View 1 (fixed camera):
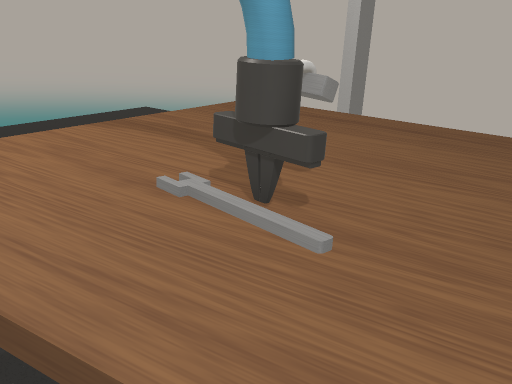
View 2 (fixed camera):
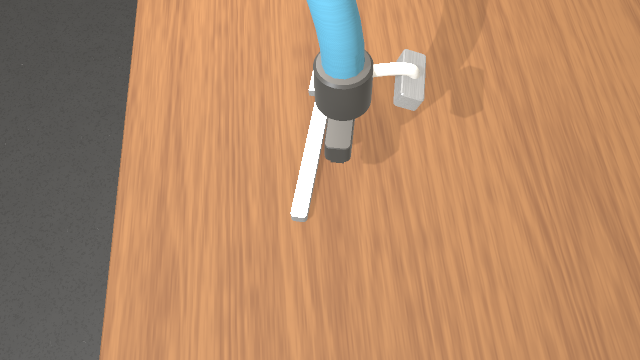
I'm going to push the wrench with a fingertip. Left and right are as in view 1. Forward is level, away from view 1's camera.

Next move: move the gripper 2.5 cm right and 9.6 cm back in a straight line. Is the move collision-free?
No.
